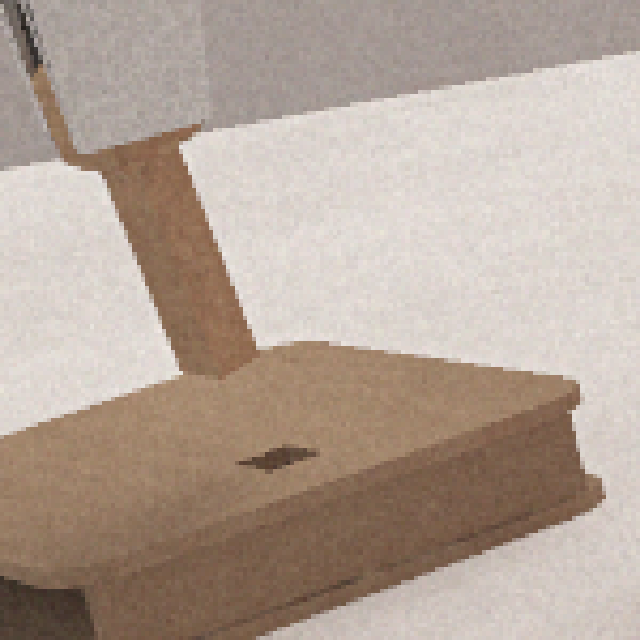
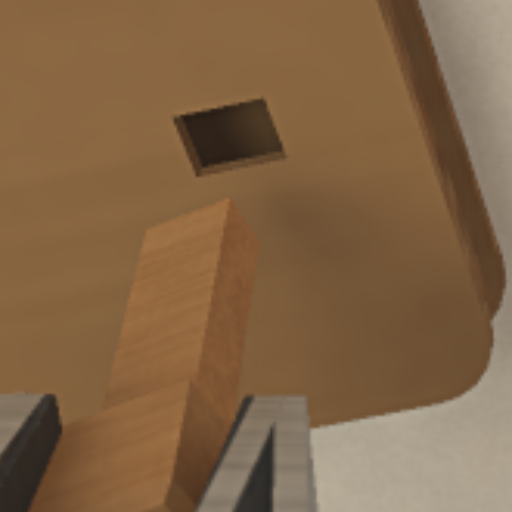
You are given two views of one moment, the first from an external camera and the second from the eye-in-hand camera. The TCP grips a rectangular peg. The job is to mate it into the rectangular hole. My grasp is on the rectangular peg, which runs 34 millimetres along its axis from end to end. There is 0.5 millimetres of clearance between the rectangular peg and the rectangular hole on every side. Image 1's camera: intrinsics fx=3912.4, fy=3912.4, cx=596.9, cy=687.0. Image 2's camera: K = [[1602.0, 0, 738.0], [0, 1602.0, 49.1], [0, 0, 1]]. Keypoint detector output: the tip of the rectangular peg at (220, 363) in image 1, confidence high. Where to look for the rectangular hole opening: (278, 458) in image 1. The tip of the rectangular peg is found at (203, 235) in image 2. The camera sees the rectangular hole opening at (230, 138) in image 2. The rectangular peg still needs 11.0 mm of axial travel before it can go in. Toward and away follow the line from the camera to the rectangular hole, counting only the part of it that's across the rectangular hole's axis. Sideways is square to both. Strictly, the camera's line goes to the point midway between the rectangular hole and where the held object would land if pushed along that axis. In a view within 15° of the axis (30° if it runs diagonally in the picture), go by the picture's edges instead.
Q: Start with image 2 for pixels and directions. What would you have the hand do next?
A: Swing the rectangular peg's rear end 10.8 deg left and 2.7 deg closer to the camera, pivoting on its leading end. Twist it 7.4 deg clockwise, as seen from its rear end. Move the rectangular peg 2.1 mm left and 2.7 mm closer to the camera. Then slide it straight in.

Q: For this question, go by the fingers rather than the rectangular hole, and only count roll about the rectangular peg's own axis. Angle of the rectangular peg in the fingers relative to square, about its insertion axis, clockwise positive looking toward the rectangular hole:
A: -20.5°
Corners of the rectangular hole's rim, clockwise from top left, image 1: (234, 463), (286, 445), (323, 452), (270, 471)
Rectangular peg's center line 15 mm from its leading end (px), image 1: (167, 228)
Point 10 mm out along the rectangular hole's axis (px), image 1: (254, 363)
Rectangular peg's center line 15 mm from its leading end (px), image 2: (178, 361)
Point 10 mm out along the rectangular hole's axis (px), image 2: (197, 194)
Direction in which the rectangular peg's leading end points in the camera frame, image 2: [-0.15, -0.53, 0.83]
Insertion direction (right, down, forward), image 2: [-0.02, -0.41, 0.91]
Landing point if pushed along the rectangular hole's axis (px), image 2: (239, 171)
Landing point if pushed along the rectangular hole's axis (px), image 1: (248, 468)
